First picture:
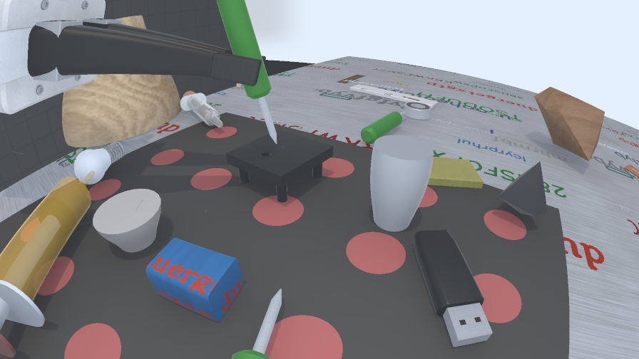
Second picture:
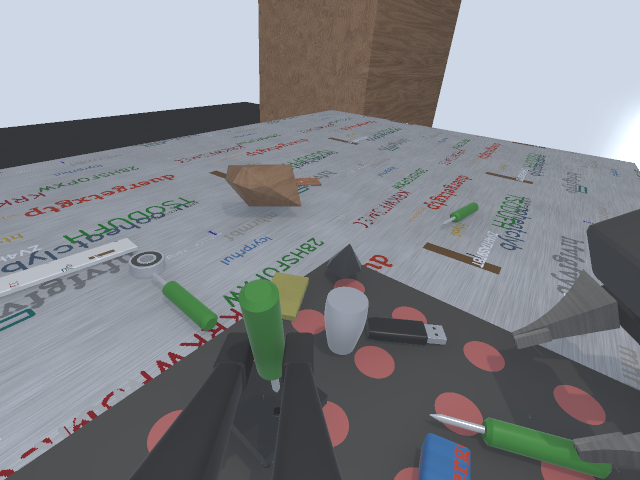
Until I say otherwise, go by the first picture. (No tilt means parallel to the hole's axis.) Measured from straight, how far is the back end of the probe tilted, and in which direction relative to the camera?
5°, away from the camera
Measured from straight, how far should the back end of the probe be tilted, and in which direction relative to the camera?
5°, toward the camera
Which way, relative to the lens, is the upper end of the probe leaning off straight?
Away from the lens
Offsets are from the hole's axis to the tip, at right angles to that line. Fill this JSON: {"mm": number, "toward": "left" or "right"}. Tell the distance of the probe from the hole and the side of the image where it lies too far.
{"mm": 6, "toward": "right"}
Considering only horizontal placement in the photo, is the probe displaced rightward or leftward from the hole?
It's displaced rightward.
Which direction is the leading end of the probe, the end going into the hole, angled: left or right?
right
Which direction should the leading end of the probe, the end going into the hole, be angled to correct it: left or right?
left
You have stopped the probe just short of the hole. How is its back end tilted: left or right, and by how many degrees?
Left, 15°
